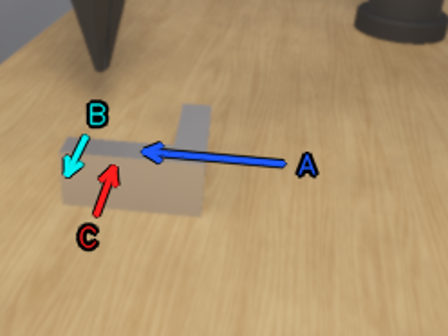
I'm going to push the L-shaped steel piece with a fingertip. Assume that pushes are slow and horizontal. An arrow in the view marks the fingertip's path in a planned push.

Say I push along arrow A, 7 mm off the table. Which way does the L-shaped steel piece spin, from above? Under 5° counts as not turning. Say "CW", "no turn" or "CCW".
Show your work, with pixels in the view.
The push goes from (282, 163) to (145, 151).
In the view, it goes mostly left.
The center of mass is at (159, 164). Projected to the push's height, it's at (159, 178).
The push's line passes above the center of mass.
Pushing left, above the center of mass, turns it counterclockwise.
Answer: CCW
